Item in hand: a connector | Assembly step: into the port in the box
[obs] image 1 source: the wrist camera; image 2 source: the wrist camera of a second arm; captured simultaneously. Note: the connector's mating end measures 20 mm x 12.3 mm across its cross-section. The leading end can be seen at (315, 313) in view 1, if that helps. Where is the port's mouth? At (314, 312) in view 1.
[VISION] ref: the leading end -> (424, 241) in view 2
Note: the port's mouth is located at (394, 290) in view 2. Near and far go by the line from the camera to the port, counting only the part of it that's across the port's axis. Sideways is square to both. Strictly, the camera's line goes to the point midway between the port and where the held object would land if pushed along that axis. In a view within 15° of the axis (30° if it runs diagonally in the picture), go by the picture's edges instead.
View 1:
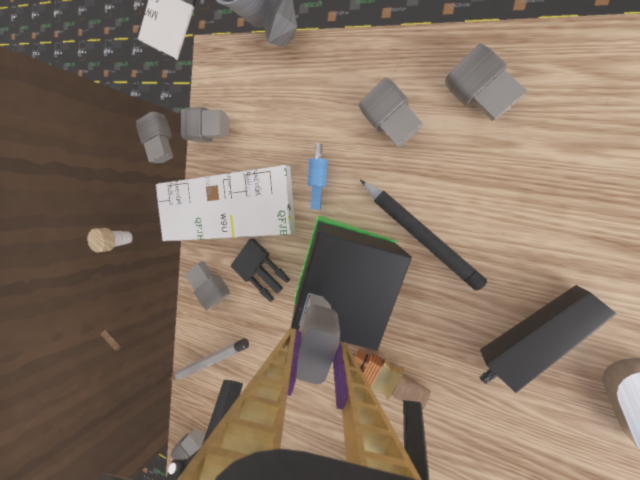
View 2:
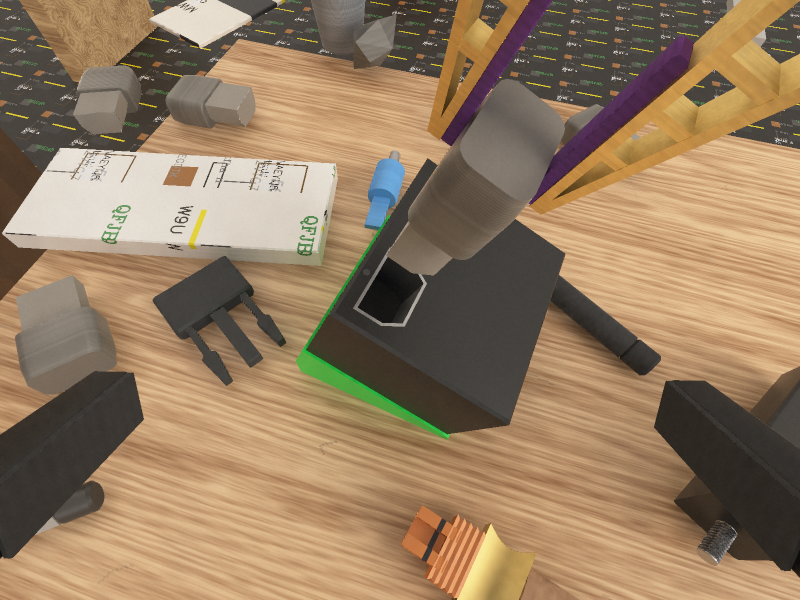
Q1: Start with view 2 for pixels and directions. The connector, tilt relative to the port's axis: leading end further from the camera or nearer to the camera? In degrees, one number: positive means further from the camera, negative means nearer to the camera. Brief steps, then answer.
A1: If it were straight, the connector would be seen about 37° from end-on
It's seen about 37° from end-on
Its tail end leans 37 - 37 = 0°
So: 0

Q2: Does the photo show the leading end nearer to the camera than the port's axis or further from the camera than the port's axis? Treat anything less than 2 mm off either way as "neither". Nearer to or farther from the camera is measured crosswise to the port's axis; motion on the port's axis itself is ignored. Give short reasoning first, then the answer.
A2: View 2: leading end at (424, 241), port at (394, 290)
View 1: leading end at (315, 313), port at (314, 312)
Let g be the gap along the axis, d the offset away from view 2's camera, and s the offset to the right in view 2
s ≈ -2.7 mm
In view 2 it looks 14.1 mm out along the axis: 0.49 g + 0.87 d + 0.02 s = 14.1
In view 1 it looks 0.6 mm out along the axis: 0.45 g - 0.8 d + 0.39 s = 0.6
Solving: g = 16.3 mm, d = 7.1 mm
So: further

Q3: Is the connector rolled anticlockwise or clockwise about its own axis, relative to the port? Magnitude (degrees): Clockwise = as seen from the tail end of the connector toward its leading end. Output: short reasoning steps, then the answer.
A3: Across its leading end, its midline runs from (404, 226) to (444, 255)
Matched to the port, that would run from (404, 227) to (445, 254)
So it's rolled about 2° clockwise
So: clockwise, 2°

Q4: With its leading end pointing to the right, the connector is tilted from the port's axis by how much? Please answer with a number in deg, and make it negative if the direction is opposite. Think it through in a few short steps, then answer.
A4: Leading end at (424, 241)
30 mm back along its center line: (489, 167)
If it were straight, that would be at (489, 167)
The difference has a component of 0.0 px to the right
At about 5.37 px/mm, that's 0.0 / 5.37 = 0.0 mm
Its tail end leans asin(0.0 / 30) = 0° that way
So: 0
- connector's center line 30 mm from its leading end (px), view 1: (315, 345)
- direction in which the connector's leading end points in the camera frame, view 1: [-0.01, -0.22, 0.98]
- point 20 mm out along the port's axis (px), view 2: (423, 259)
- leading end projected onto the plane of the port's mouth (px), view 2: (401, 267)
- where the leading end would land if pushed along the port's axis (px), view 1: (316, 300)

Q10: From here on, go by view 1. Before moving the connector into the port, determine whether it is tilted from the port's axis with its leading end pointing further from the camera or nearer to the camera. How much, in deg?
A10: 0°

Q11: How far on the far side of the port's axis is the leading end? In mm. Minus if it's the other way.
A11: -7.5

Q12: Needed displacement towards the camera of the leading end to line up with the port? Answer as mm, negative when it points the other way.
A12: -7.5
